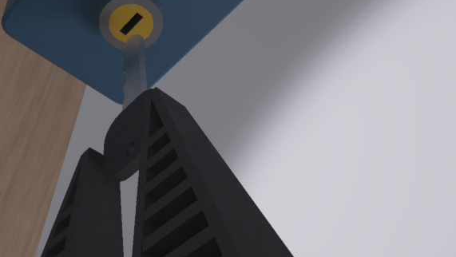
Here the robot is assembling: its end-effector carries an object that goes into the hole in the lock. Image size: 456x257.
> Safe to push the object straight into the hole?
Yes. It's lined up and straight, so guide it straight in.
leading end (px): (131, 40)
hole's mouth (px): (131, 24)
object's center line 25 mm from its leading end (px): (133, 88)
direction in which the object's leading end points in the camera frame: [-0.08, -0.66, 0.74]
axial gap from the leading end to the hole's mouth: 9.6 mm
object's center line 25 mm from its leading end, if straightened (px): (133, 88)
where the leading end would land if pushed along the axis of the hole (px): (131, 24)
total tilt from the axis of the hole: 0.1 deg
